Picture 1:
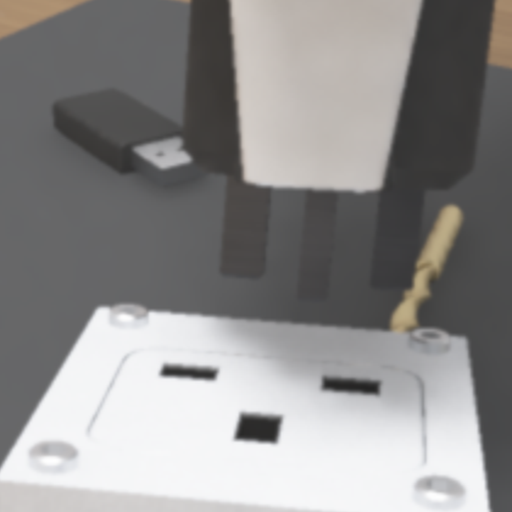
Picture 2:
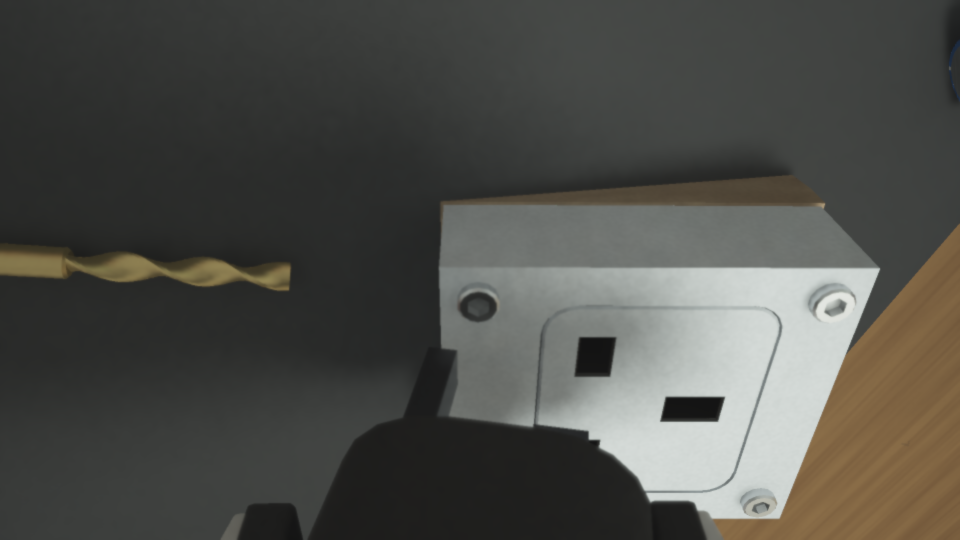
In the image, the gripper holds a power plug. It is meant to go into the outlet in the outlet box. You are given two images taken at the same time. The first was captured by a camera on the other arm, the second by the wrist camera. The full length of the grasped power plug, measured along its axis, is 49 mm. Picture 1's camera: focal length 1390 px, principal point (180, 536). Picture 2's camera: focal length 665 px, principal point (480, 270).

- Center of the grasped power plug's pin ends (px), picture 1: (314, 291)
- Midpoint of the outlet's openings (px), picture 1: (263, 404)
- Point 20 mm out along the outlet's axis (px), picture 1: (274, 253)
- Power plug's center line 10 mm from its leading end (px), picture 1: (321, 218)
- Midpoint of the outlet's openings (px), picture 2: (646, 409)
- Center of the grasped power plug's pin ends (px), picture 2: (509, 428)
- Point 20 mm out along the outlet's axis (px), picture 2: (678, 514)
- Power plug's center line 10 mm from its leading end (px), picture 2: (499, 482)
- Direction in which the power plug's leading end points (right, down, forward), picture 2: [0.16, -0.53, 0.83]
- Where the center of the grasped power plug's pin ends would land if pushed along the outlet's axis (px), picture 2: (506, 388)
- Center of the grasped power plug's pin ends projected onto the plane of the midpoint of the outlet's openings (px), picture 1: (309, 348)
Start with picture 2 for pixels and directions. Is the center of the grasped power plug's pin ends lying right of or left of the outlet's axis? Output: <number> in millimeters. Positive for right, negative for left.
-21
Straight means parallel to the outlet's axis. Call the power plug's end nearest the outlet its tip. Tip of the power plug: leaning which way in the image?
Right
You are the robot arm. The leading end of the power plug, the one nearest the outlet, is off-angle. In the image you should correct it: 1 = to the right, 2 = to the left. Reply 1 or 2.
2
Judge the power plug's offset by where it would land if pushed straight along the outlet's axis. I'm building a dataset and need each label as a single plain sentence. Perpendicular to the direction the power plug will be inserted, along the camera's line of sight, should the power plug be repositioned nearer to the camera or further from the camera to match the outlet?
It should be repositioned further from the camera.
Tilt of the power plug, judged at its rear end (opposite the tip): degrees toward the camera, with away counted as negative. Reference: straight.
3°
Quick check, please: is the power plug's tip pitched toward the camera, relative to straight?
No
